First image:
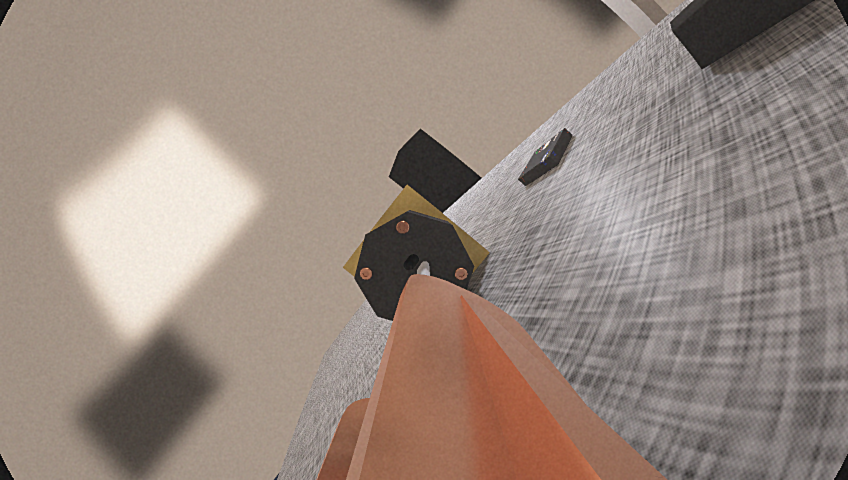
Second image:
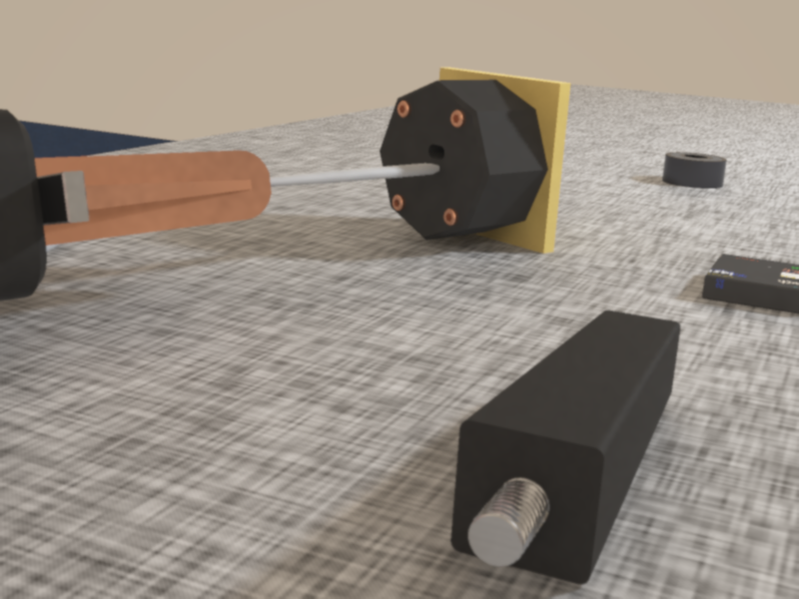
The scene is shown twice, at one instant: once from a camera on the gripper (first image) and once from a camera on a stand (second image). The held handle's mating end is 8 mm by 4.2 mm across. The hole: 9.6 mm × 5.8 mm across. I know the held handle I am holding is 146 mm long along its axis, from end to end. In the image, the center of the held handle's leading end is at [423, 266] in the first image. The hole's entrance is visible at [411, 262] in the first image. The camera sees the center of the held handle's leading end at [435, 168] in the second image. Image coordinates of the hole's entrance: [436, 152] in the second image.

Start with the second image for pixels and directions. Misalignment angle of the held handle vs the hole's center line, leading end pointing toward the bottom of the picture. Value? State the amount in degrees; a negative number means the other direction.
0
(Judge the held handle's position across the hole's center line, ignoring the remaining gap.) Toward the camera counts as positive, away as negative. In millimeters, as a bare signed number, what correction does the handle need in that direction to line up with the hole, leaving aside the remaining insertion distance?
-1.2
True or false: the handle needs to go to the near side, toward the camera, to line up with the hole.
False
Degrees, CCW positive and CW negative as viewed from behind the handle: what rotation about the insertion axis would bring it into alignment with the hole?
-6°
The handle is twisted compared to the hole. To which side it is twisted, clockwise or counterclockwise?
Counterclockwise
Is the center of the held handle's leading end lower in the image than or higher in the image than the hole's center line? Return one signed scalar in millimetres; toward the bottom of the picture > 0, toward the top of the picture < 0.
6.4
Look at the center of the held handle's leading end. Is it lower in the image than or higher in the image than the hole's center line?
lower
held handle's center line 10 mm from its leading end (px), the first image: [422, 271]
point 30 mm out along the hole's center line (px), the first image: [408, 276]
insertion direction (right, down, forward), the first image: [0.00, -0.13, 0.99]
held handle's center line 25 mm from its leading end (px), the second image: [388, 172]
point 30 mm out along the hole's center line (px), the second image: [380, 156]
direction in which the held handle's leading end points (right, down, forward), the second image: [0.75, -0.14, 0.65]
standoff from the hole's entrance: 2.3 mm
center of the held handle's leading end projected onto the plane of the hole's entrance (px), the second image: [439, 167]
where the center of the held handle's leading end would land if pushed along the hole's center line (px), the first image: [423, 265]
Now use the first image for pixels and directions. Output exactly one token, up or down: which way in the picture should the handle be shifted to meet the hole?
up
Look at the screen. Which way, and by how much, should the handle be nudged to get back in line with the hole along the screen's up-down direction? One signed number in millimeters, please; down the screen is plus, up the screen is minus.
-1.9 mm
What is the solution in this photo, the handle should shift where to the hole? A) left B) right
A
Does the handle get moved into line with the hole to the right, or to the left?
left
